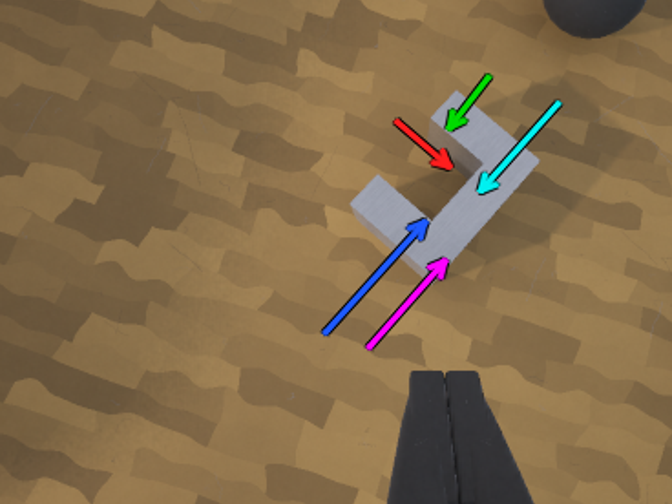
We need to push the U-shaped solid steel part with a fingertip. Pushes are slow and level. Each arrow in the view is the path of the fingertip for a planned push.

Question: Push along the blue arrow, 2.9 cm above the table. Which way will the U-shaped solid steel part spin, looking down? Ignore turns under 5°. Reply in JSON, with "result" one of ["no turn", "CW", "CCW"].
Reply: {"result": "no turn"}
